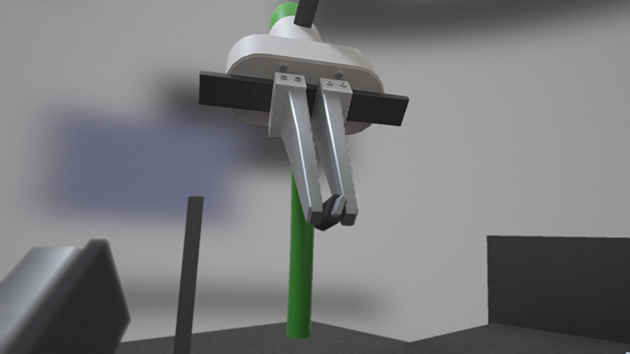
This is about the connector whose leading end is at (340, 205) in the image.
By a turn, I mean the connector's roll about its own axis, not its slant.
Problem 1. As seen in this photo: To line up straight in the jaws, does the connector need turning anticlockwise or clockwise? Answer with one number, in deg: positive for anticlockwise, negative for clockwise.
+19

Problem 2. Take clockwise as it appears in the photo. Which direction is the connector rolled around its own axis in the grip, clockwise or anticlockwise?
Clockwise
